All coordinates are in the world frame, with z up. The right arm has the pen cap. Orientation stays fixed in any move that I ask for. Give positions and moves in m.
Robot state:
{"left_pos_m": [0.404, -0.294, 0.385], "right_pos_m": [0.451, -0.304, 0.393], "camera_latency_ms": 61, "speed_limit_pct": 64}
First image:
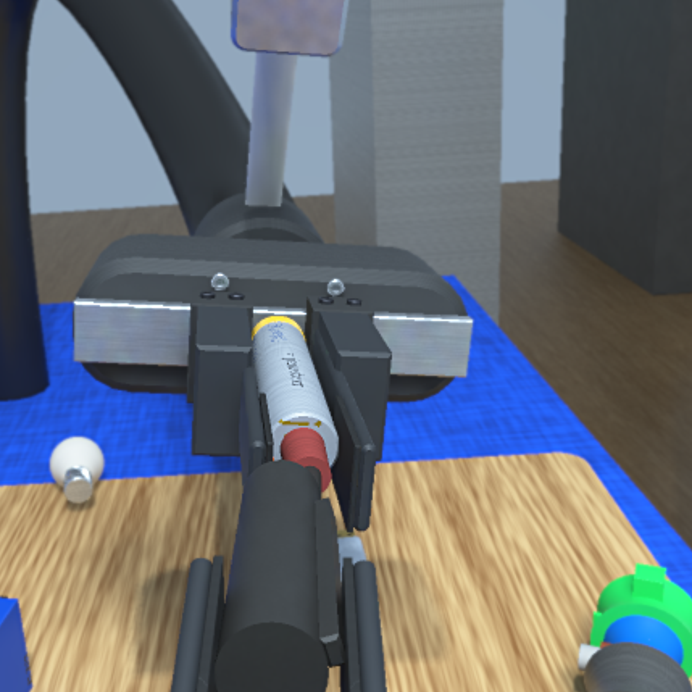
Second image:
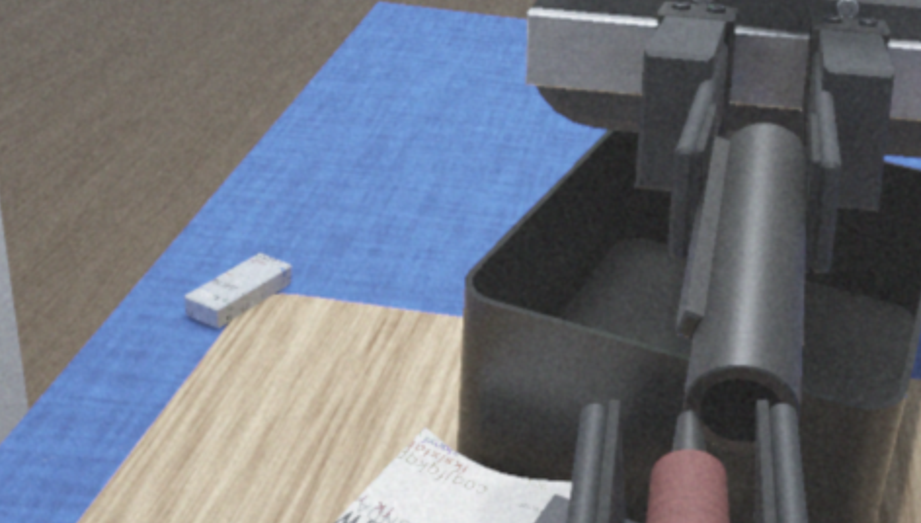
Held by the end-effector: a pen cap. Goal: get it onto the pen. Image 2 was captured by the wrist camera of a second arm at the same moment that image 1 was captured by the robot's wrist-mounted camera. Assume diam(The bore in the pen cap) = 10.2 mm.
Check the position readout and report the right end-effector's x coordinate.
0.451
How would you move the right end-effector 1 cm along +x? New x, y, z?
[0.461, -0.304, 0.393]
